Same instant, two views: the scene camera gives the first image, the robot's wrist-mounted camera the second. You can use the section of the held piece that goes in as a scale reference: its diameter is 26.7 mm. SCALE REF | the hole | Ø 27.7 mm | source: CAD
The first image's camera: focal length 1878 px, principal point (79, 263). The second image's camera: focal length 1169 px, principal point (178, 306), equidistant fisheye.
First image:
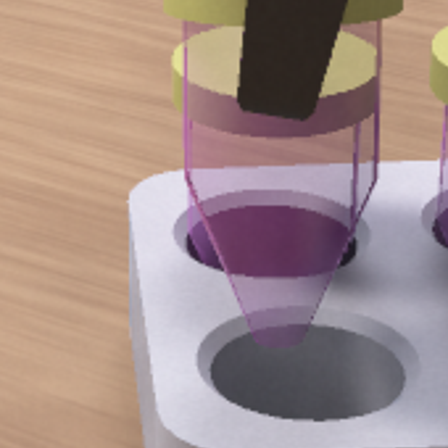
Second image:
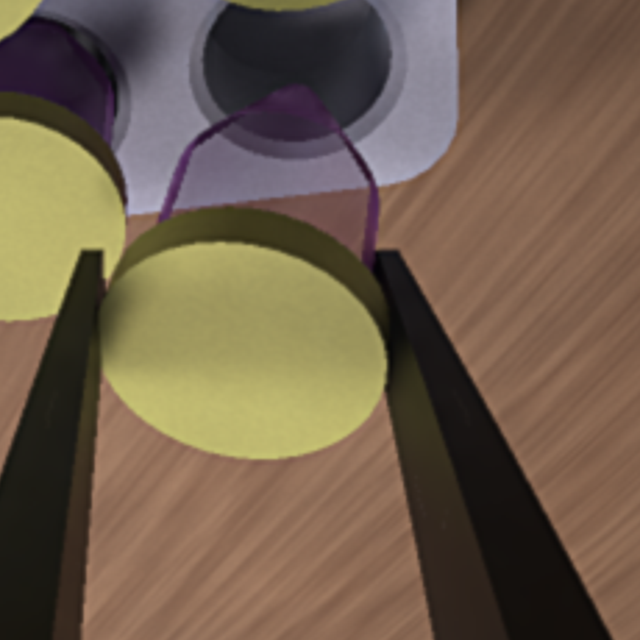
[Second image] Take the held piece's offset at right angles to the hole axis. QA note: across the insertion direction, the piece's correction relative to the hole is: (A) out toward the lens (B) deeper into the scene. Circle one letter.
A
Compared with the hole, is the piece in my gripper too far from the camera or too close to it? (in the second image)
It's too far from the camera.
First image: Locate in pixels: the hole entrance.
(307, 360)
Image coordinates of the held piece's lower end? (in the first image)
(278, 340)
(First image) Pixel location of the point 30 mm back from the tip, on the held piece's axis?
(280, 133)
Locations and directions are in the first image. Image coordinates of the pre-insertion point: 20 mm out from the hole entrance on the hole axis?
(312, 235)
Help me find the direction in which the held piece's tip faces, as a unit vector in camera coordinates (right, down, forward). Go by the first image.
[0.02, 0.96, 0.29]
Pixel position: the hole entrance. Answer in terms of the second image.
(298, 68)
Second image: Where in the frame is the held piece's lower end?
(297, 104)
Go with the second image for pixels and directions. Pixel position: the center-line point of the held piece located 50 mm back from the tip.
(243, 339)
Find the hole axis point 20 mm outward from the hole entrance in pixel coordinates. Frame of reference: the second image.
(311, 143)
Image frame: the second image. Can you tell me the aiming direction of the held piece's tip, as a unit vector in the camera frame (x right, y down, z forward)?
[0.20, -0.65, 0.73]
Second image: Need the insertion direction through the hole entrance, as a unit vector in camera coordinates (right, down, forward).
[0.00, -0.65, 0.76]
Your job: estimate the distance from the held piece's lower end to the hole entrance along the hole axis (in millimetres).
3 mm
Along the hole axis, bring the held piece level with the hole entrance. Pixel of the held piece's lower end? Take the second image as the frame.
(295, 93)
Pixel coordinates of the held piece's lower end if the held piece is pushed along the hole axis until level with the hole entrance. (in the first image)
(278, 358)
